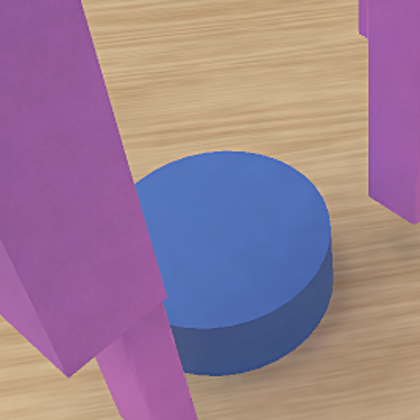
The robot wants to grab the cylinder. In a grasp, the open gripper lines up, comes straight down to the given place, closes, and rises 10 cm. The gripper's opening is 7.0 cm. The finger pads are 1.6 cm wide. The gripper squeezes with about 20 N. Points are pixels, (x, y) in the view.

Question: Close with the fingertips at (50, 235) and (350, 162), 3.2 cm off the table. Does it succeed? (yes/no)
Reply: no
